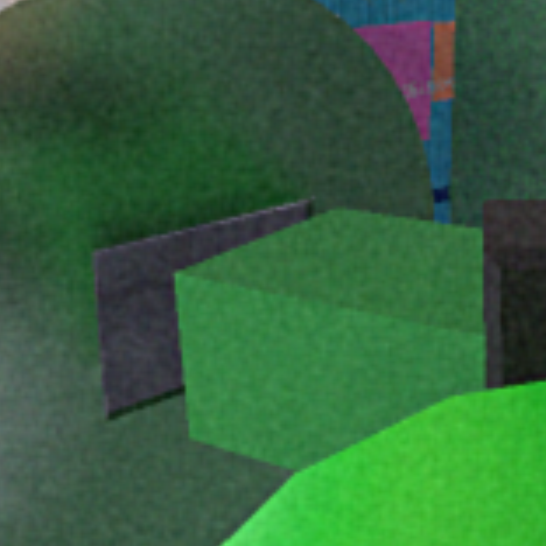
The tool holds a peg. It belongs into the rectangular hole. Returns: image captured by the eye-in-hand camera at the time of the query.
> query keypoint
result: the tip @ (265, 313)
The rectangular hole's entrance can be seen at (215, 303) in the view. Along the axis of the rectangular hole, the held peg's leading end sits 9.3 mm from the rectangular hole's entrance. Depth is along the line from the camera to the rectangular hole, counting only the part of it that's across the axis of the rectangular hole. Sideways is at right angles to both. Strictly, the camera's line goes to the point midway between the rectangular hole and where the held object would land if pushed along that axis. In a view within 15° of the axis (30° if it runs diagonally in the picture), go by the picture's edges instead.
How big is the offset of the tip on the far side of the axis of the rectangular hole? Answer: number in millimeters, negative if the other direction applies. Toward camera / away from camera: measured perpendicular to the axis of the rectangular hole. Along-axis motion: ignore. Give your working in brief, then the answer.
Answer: Tip at (265, 313), rectangular hole at (215, 303)
Gap along the axis ≈ 9.3 mm
Pushed straight in, it lands at (235, 297)
Its miss has a component of 14.7 px away from the camera
Scale that way ≈ 4.35 px/mm
Offset = 14.7 / 4.35 = 3.4 mm
=> 3.4
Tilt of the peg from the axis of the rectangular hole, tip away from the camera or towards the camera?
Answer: towards
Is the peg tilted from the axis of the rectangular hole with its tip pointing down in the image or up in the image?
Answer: down
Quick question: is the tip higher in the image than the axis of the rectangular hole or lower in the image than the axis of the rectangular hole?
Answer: higher
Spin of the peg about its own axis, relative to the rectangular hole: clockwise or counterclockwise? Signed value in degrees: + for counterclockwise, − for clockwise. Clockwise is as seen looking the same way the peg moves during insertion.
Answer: 0
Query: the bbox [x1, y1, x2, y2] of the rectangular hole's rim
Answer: [98, 204, 310, 415]
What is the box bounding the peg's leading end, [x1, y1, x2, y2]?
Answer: [174, 213, 337, 428]
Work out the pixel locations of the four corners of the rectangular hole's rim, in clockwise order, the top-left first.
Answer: (98, 256), (308, 204), (310, 342), (110, 415)
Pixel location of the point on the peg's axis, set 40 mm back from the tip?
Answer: (456, 354)
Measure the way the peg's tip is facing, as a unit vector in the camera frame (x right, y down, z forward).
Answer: [-0.88, -0.10, 0.47]
